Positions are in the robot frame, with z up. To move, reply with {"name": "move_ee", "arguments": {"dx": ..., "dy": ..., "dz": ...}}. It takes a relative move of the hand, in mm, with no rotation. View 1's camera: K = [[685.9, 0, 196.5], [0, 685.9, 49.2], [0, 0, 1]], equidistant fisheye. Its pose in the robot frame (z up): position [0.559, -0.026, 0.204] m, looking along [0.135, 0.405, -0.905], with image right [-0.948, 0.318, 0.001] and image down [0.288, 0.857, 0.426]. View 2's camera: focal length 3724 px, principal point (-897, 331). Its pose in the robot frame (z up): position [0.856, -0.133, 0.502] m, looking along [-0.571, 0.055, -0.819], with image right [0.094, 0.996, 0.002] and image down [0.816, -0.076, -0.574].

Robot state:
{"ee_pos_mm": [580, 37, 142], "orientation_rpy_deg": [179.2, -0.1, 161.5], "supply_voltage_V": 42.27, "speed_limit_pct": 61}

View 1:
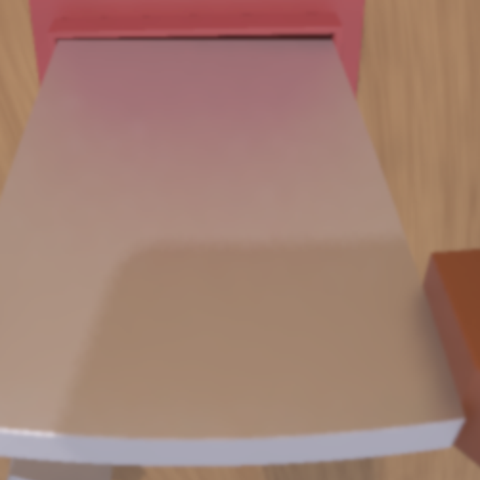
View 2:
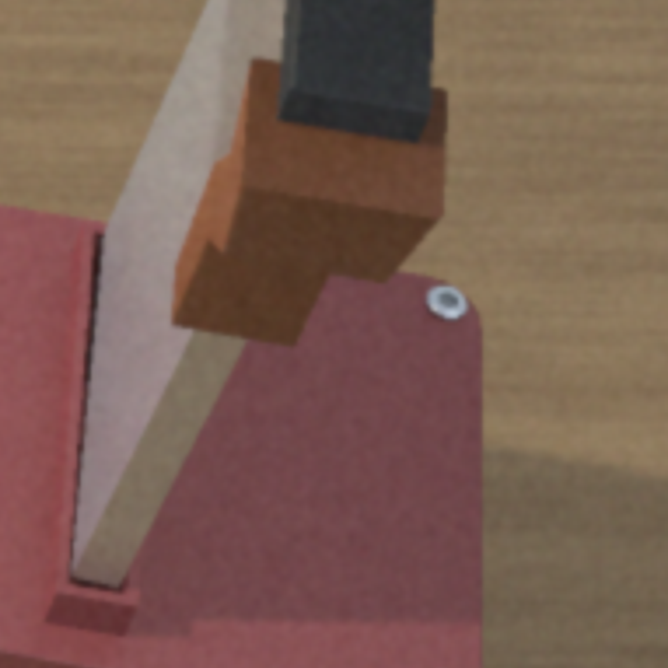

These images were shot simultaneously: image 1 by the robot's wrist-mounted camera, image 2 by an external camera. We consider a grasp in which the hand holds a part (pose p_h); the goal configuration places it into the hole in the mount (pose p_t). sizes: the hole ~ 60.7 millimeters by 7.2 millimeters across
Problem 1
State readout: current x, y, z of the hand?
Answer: [580, 37, 142]

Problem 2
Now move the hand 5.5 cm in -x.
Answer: {"name": "move_ee", "arguments": {"dx": -55, "dy": 0, "dz": 0}}
